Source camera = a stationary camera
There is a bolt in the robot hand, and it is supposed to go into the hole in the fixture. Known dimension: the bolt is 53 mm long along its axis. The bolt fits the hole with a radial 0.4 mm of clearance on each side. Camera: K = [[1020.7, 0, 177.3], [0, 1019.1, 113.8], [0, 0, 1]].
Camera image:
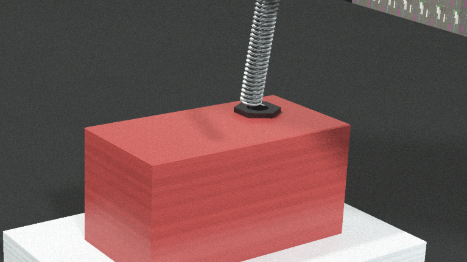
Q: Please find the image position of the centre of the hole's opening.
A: [257, 107]
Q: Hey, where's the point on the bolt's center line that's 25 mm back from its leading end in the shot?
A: [266, 9]
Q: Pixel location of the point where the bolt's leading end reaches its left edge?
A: [239, 100]
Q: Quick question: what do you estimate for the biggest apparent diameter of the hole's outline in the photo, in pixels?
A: 22 px
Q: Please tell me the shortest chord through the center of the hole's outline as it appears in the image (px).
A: 6 px
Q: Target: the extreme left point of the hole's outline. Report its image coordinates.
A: [246, 106]
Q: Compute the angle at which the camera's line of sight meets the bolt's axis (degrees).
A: 69.3°
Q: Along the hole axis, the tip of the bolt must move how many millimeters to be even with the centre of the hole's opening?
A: 17.1 mm
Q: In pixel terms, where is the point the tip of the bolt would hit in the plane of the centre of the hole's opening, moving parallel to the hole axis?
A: [247, 163]
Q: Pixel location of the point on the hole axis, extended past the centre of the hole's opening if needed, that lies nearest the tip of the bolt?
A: [260, 54]
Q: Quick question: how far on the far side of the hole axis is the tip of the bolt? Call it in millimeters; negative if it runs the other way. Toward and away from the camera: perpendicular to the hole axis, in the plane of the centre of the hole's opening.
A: -52.8
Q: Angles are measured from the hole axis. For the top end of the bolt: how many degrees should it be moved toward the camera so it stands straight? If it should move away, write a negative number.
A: -4.4°
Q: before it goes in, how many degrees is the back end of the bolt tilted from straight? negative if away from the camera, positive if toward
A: +4.4°
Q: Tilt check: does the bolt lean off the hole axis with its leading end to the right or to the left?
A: Left
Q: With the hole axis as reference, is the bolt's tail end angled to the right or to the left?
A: Right
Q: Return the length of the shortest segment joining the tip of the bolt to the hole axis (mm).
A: 52.8 mm
